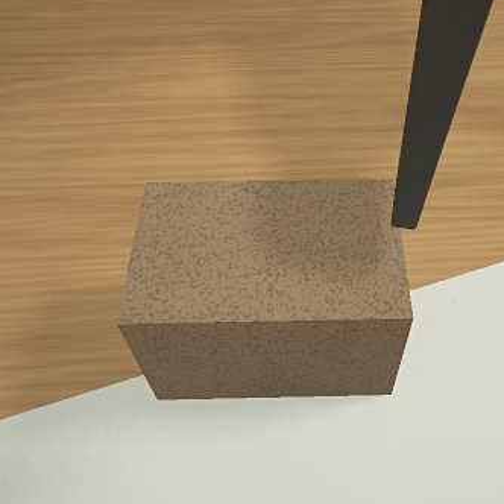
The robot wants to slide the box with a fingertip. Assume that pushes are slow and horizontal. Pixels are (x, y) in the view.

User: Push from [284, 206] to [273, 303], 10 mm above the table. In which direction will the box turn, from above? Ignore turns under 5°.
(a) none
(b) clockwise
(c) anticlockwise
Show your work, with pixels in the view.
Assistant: In the view, it goes mostly down.
The center of mass is at [272, 292]. Projected to the push's height, it's at [274, 317].
The push's line passes through the center of mass.
Pushing down, through the center of mass, slides it with almost no turn.
Answer: a
